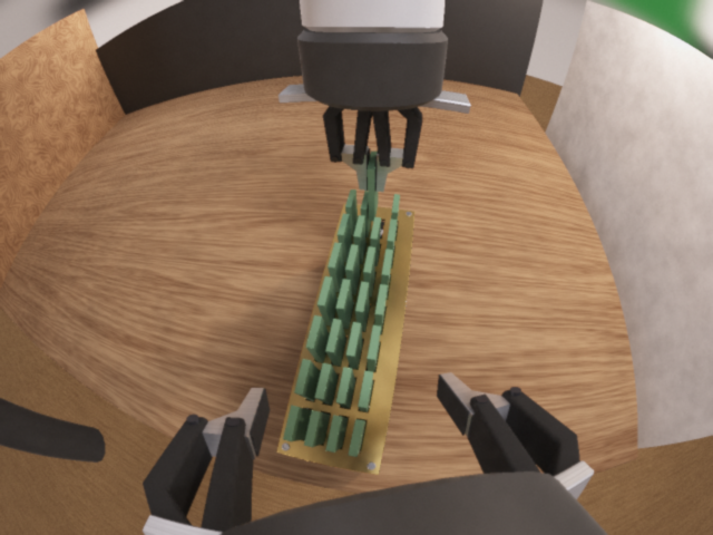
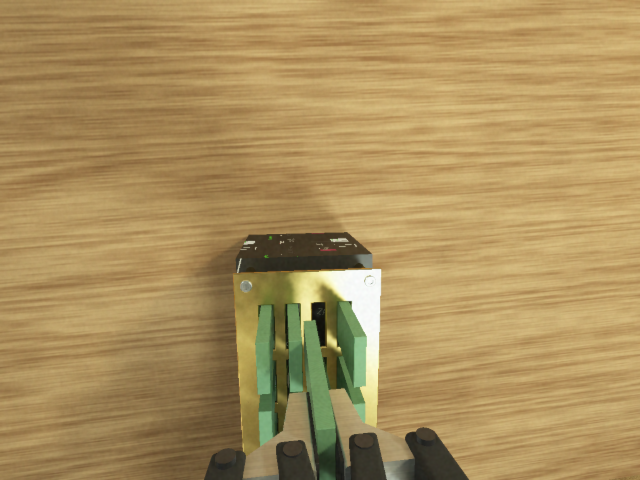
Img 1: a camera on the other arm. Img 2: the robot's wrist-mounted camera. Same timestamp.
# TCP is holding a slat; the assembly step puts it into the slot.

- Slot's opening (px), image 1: (379, 228)
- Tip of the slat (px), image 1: (373, 211)
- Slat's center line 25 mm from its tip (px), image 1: (373, 190)
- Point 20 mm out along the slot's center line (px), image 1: (380, 212)
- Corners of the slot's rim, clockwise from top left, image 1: (378, 218), (385, 219), (381, 238), (374, 237)
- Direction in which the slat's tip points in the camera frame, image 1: [0.06, 0.48, 0.88]
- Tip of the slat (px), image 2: (309, 342)
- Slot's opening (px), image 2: (318, 325)
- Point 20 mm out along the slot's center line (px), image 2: (324, 347)
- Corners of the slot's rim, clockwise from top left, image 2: (311, 303), (325, 302), (325, 347), (312, 347)
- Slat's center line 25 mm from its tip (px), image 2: (315, 383)
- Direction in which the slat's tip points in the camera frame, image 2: [-0.10, -0.25, 0.96]
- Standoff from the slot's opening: 18 mm
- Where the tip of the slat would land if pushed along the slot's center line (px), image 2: (306, 323)
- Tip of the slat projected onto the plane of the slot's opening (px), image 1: (373, 226)
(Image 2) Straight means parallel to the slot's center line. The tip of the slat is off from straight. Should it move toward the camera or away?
away
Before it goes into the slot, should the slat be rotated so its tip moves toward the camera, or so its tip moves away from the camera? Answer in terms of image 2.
It should be rotated so its tip moves away from the camera.
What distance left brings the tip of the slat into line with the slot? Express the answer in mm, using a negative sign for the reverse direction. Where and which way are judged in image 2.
-5
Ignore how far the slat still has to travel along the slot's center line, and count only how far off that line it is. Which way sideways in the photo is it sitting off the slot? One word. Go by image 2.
left
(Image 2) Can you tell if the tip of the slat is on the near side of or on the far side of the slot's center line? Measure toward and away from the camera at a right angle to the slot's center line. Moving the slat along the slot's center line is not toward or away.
Near side
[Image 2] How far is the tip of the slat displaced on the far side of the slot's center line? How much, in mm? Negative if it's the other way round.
-2
